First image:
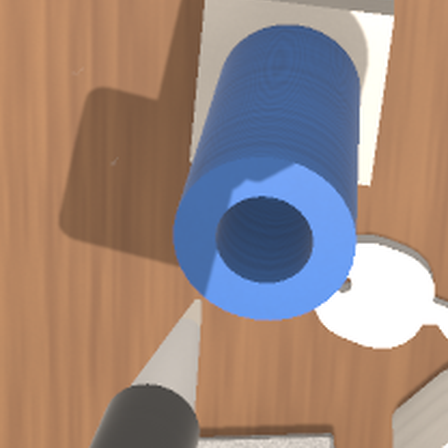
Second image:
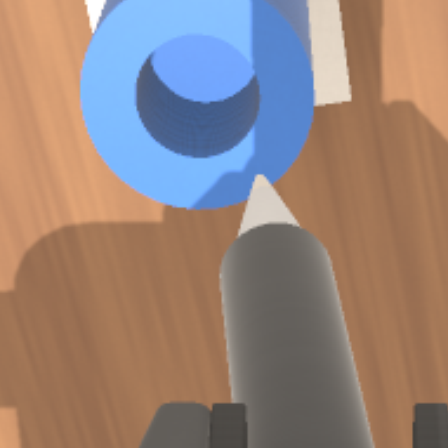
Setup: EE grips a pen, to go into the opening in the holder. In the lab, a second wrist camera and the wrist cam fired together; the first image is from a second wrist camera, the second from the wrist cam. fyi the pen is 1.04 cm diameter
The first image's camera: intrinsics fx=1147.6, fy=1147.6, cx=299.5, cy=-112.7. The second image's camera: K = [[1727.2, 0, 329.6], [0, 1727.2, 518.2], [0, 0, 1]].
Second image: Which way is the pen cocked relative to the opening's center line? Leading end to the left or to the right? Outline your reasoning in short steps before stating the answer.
Leading end at (260, 178)
50 mm back along its center line: (298, 409)
If it were straight, that would be at (255, 382)
The difference has a component of 45.3 px to the right
At about 12.59 px/mm, that's 45.3 / 12.59 = 3.6 mm
Its tail end leans asin(3.6 / 50) = 4° that way, so its leading end points to the left
=> Left
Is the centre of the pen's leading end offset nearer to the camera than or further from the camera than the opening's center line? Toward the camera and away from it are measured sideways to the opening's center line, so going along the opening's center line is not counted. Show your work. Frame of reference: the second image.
The second image: leading end at (260, 178), opening at (197, 97)
The first image: leading end at (197, 303), opening at (264, 240)
Let g be the gap along the axis, d the offset away from the second image's camera, and s the offset to the right in the second image
s ≈ 7.5 mm
In the second image it looks 7.2 mm out along the axis: 0.28 g + 0.96 d - 0.06 s = 7.2
In the first image it looks 8.9 mm out along the axis: 0.54 g - 0.83 d - 0.16 s = 8.9
Solving: g = 21.4 mm, d = 1.7 mm
=> Further
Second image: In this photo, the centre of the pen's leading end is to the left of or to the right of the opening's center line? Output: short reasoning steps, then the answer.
Leading end at (260, 178), opening at (197, 97)
Gap along the axis ≈ 21.5 mm
Pushed straight in, it lands at (261, 118)
Its miss has a component of 65.3 px to the right
Scale that way ≈ 8.75 px/mm
Offset = 65.3 / 8.75 = 7.5 mm
=> Right
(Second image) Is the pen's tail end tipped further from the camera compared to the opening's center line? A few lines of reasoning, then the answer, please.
If it were straight, the pen would be seen about 18° from end-on
It's seen about 21° from end-on
Its tail end leans 21 - 18 = 3° further from the camera, so its leading end points nearer to the camera
=> Yes
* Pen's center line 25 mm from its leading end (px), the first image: (149, 432)
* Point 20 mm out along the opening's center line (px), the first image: (249, 326)
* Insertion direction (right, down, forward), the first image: [0.06, -0.26, 0.96]
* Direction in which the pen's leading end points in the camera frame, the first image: [0.12, -0.19, 0.97]
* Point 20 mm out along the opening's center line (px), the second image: (190, 150)
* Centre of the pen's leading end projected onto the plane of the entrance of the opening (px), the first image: (220, 212)
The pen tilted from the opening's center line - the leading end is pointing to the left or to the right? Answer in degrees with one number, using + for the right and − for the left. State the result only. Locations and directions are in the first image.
4
